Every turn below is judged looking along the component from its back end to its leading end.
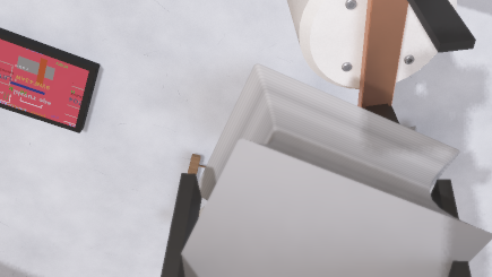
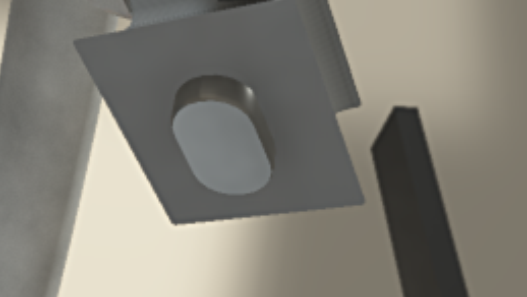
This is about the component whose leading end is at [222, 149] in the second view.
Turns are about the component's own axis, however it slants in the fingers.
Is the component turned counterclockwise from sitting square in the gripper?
No
